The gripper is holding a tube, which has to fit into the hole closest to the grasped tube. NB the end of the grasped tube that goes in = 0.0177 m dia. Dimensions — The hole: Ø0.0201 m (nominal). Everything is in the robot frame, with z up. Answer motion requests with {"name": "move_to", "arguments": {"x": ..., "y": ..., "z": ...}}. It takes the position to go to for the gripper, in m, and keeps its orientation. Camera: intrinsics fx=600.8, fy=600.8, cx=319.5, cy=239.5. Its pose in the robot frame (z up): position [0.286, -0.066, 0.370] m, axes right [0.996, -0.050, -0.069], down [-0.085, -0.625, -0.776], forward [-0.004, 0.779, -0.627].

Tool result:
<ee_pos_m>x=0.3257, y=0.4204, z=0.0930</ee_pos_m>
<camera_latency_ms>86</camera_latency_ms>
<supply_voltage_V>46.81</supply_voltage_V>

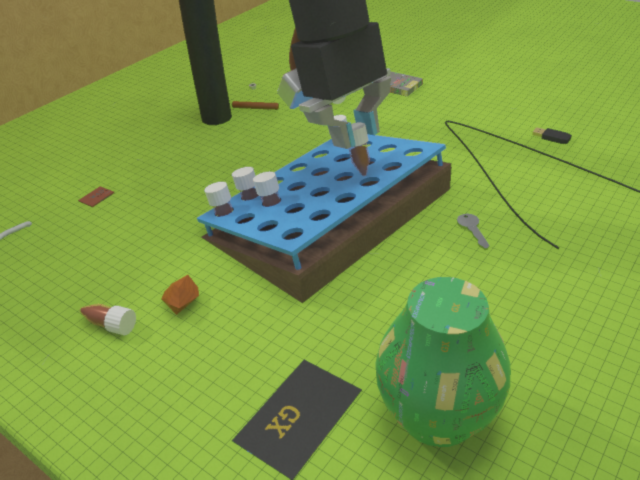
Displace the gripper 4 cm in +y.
{"name": "move_to", "arguments": {"x": 0.3257, "y": 0.4604, "z": 0.0930}}
